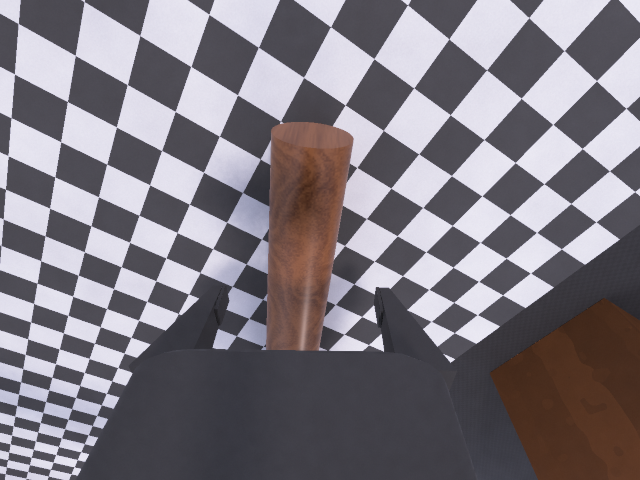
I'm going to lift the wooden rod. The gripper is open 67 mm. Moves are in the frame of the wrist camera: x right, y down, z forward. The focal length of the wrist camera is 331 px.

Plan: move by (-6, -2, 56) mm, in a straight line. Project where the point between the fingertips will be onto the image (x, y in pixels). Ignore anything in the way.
(296, 275)

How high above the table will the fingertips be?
12 mm

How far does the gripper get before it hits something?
All the way

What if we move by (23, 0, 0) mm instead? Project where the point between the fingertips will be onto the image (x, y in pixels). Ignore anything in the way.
(352, 293)

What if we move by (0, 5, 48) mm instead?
(305, 288)

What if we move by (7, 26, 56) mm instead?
(317, 320)

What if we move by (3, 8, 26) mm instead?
(308, 300)

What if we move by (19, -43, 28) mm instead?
(338, 205)

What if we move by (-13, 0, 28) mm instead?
(280, 285)

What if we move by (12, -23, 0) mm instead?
(328, 242)

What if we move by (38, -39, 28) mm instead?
(374, 213)
